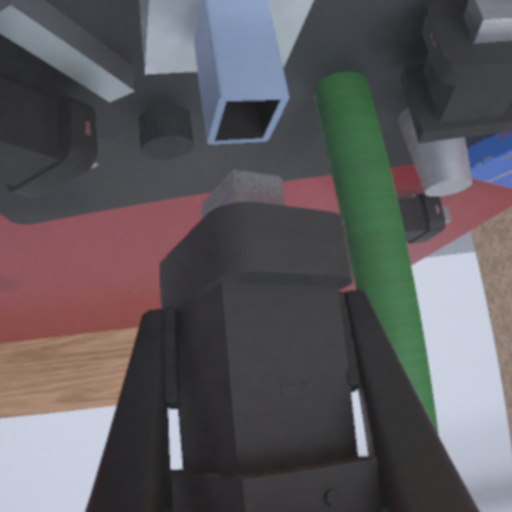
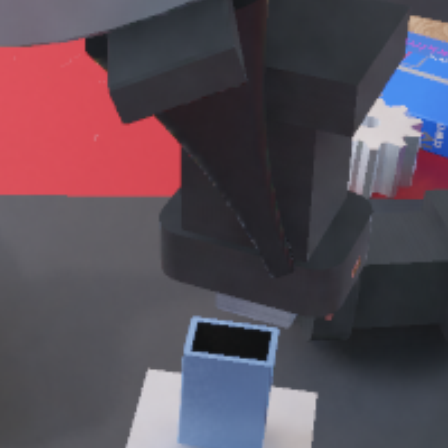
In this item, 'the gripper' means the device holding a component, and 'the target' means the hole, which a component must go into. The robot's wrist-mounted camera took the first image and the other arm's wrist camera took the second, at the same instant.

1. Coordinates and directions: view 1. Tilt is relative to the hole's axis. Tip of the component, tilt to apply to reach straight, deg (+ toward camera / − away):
4°
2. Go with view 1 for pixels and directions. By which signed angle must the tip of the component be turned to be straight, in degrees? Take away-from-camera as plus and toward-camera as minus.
-4°
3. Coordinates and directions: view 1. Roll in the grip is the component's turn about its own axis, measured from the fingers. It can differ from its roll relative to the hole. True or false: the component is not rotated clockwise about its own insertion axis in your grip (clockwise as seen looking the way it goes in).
False
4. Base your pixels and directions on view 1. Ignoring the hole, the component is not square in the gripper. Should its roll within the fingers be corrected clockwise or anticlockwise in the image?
Anticlockwise
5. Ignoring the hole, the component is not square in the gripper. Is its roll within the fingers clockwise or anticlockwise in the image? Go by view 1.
Clockwise
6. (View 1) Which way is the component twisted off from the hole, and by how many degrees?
Clockwise, 16°
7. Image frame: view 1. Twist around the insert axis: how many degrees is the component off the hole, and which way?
16°, clockwise
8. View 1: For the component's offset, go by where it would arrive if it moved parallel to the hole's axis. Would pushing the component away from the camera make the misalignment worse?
Yes
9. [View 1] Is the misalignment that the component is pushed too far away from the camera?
Yes
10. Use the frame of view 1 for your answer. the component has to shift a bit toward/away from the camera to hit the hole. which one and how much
toward, 5 mm
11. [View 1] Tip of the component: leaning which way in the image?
Right
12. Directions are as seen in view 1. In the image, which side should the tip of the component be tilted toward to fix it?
Left
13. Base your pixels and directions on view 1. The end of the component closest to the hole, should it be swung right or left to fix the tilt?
It should be swung left.
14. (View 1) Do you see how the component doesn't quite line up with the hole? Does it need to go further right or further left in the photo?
It needs to go further right.
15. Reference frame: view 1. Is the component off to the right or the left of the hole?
It's off to the left.
